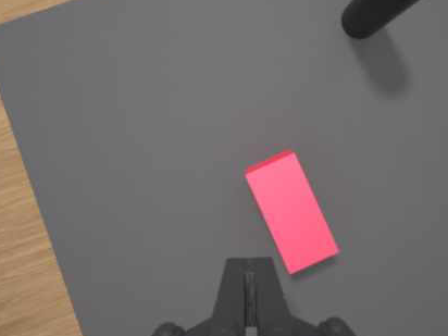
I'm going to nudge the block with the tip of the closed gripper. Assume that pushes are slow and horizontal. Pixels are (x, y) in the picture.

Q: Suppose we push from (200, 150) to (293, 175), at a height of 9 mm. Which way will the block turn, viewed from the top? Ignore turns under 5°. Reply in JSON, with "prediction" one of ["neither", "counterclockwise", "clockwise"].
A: {"prediction": "clockwise"}
